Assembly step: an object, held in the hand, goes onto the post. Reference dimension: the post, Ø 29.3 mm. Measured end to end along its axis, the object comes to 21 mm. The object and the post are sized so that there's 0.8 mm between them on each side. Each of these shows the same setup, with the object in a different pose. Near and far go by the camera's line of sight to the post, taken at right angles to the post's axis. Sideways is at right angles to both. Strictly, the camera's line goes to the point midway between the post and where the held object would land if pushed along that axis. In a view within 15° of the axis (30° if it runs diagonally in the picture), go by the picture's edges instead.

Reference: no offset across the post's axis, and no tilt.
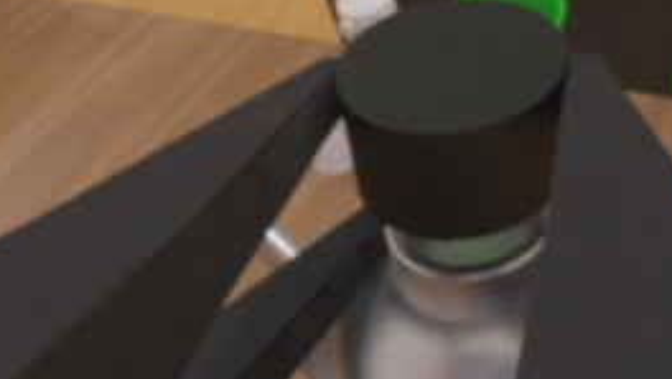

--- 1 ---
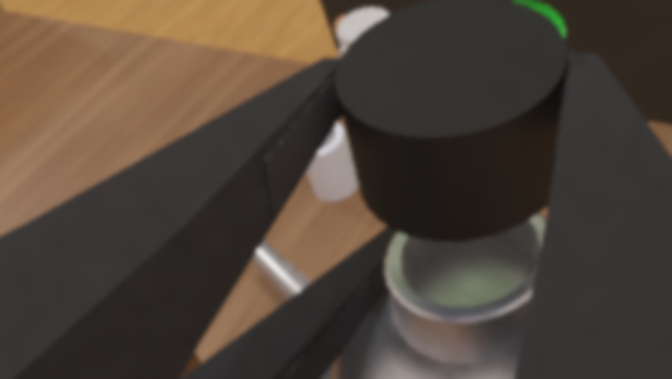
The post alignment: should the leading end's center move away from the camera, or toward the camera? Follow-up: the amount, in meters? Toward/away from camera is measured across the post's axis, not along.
Toward, 0.0017 m
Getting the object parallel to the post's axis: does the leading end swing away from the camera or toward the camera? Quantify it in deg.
Toward, 2°
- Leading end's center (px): (466, 159)

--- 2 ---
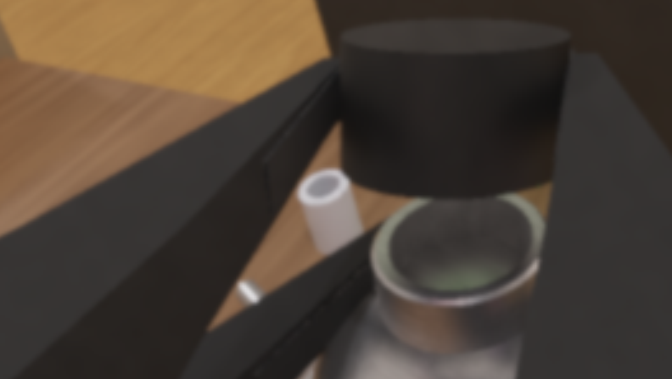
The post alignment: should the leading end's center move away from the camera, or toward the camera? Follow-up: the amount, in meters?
Away, 0.0020 m
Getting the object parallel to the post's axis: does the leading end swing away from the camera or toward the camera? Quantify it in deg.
Away, 18°
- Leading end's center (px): (455, 163)

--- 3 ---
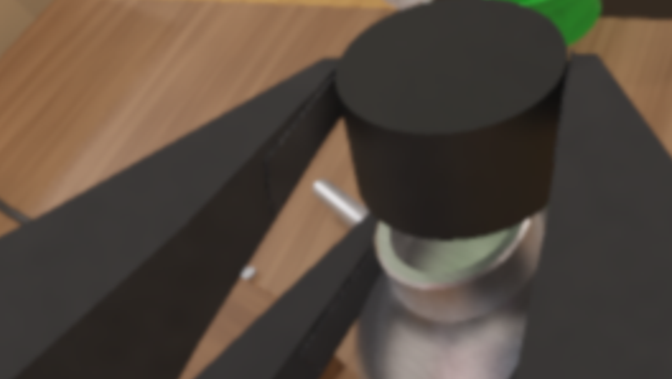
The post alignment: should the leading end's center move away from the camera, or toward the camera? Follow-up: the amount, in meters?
Away, 0.0086 m
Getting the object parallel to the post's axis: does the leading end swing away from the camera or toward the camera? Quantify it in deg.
Away, 2°
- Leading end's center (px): (465, 160)
